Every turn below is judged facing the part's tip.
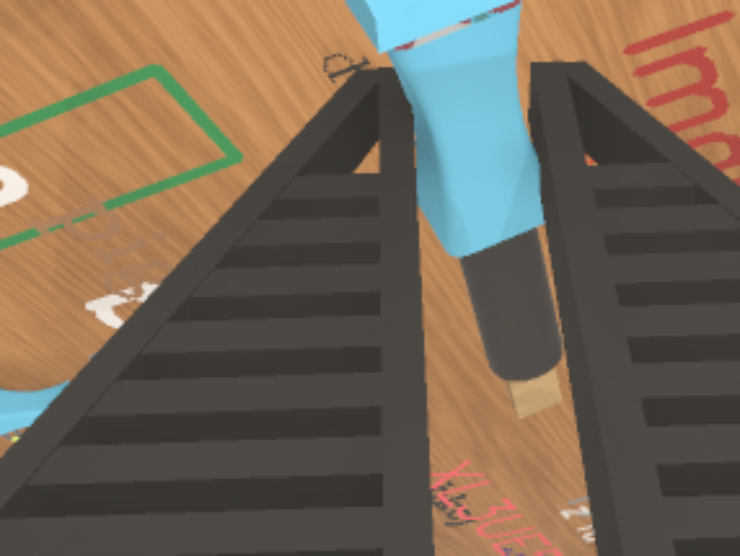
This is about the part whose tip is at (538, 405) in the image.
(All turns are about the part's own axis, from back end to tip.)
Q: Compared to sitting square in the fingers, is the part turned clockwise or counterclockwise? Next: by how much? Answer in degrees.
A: clockwise, 17.9°
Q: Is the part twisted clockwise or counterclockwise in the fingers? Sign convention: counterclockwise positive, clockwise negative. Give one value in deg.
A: -17.9
